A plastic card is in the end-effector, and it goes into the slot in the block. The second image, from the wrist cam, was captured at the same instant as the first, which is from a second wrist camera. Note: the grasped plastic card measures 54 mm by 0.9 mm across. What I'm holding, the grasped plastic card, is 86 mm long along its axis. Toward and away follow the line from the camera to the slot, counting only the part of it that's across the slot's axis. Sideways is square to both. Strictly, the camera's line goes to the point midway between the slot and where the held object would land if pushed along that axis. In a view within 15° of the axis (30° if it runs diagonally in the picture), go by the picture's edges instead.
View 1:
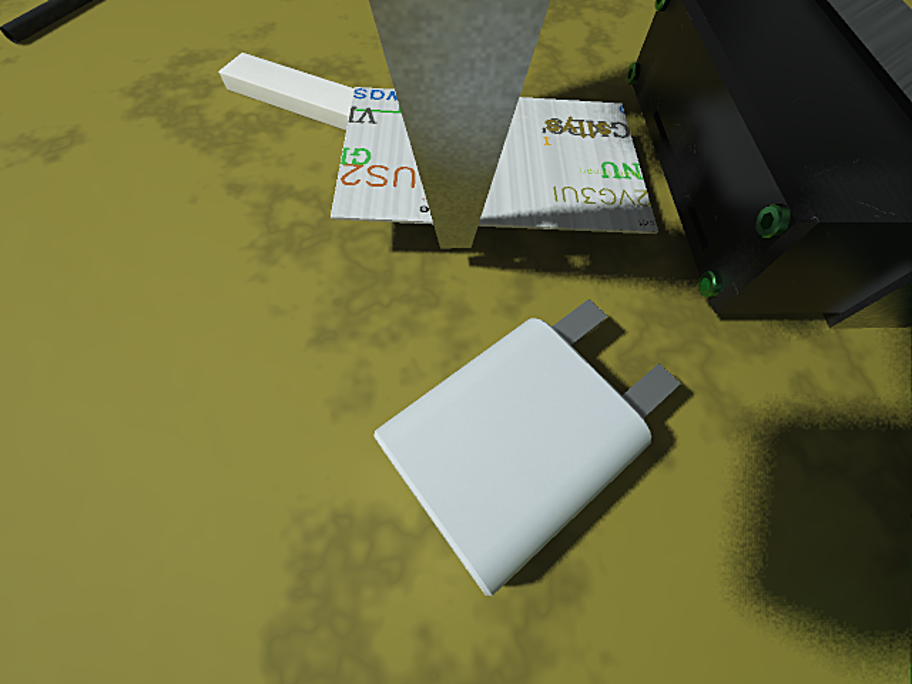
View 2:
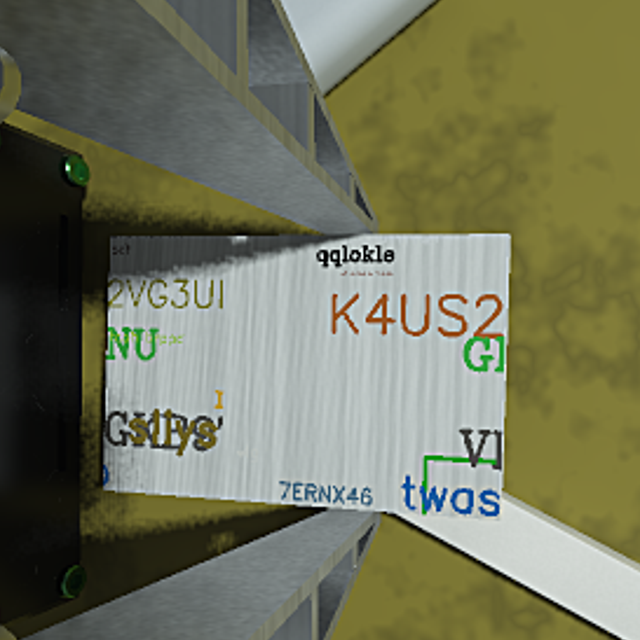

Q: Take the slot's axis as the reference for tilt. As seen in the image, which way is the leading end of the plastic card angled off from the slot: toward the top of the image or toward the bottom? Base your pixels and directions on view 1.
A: bottom

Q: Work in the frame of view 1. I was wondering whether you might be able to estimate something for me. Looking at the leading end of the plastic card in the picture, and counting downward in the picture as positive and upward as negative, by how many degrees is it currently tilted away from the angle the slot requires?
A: +3°

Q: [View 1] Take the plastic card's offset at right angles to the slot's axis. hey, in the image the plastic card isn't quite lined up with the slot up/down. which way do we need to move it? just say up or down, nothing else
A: down

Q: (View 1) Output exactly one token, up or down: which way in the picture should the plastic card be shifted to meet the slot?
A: down

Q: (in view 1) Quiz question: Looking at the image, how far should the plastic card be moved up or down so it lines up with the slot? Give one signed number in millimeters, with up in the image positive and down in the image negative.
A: -2.9 mm

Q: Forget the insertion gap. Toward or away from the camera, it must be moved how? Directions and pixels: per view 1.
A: Toward the camera

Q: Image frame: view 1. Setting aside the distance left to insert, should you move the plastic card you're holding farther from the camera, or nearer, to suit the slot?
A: Nearer

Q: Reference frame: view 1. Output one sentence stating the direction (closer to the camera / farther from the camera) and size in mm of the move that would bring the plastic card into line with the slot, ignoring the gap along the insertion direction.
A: Move it 3.1 mm closer to the camera.
